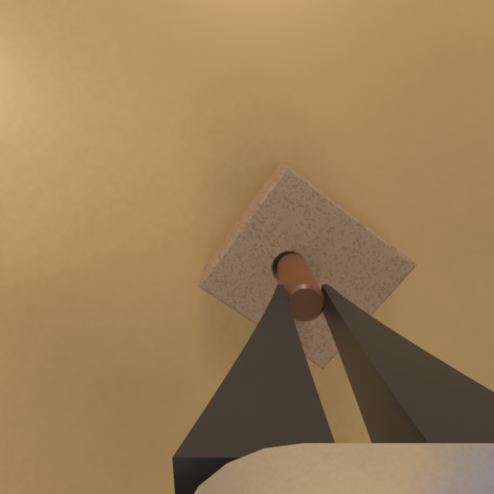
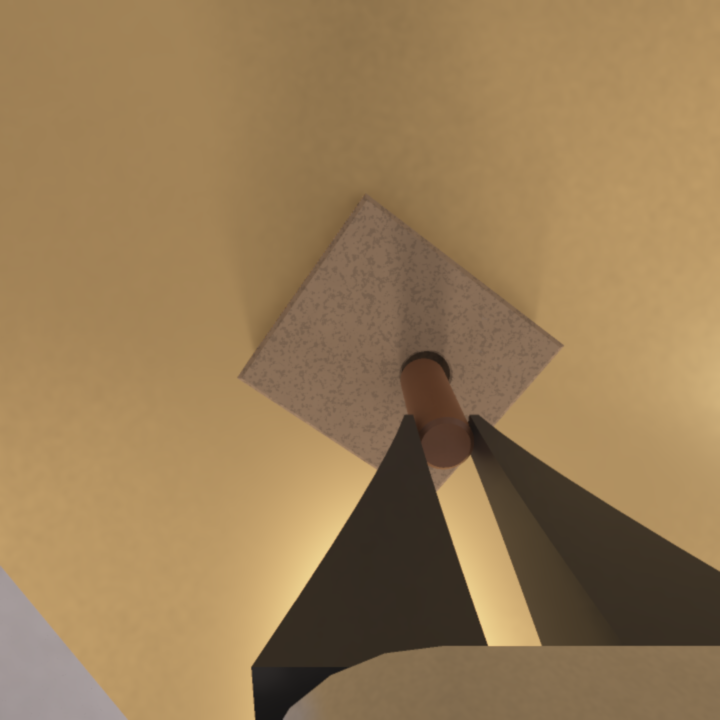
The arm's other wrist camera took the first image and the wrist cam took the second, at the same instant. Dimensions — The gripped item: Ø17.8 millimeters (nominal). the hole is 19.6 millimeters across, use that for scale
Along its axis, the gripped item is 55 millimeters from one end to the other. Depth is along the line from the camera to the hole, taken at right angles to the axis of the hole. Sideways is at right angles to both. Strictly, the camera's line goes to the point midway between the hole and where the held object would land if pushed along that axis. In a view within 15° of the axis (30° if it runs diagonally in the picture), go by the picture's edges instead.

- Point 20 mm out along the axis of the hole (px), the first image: (293, 280)
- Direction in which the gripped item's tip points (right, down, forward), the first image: [0.02, -0.24, 0.97]

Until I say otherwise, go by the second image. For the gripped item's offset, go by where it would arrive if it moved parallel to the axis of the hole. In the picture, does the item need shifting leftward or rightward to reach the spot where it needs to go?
It needs shifting rightward.

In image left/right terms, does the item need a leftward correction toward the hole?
No
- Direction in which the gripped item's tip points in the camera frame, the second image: [-0.02, -0.33, 0.94]
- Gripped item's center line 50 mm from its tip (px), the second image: (442, 437)
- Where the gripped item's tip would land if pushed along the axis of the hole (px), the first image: (291, 266)
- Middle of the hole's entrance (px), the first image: (289, 268)
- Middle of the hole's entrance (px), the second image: (425, 375)
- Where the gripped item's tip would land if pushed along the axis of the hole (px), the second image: (421, 377)
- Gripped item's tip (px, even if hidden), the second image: (422, 378)

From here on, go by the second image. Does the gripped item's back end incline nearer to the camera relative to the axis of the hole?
No

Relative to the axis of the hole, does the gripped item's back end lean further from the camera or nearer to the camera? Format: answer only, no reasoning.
Further
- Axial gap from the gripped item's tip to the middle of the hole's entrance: 2 mm
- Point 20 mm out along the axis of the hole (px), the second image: (432, 392)
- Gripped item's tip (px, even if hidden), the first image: (292, 267)
